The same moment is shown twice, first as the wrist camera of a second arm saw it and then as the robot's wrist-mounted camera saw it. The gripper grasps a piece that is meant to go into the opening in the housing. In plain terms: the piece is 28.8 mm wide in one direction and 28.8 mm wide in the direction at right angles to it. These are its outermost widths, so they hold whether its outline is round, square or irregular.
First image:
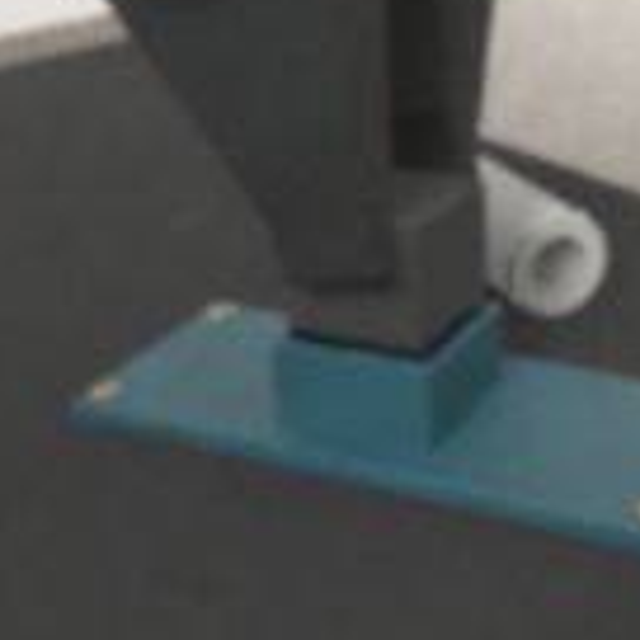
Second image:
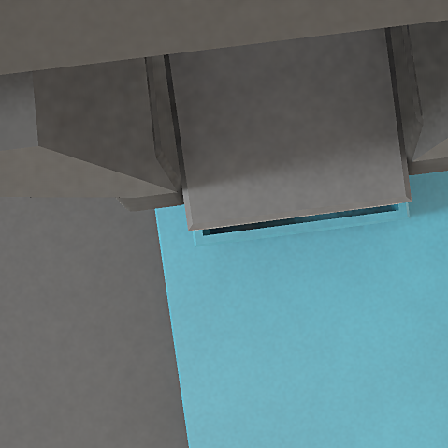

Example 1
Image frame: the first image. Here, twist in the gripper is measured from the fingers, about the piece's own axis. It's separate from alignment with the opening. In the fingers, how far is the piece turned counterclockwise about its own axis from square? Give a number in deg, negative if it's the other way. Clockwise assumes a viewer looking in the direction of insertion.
0.0
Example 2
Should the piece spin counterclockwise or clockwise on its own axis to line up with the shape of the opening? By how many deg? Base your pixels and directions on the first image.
0.0°
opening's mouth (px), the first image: (388, 320)
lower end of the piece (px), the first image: (388, 312)
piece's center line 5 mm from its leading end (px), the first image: (387, 289)
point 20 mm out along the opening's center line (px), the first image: (385, 225)
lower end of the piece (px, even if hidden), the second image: (288, 123)
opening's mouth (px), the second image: (288, 124)
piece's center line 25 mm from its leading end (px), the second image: (285, 102)
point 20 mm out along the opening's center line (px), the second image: (286, 108)
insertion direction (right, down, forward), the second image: [-0.05, -0.05, 1.00]
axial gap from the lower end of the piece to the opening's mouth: 0.0017 m
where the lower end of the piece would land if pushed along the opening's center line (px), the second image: (288, 124)
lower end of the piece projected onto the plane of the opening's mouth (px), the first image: (388, 320)
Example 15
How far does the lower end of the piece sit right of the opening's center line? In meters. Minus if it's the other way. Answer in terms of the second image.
0.0000
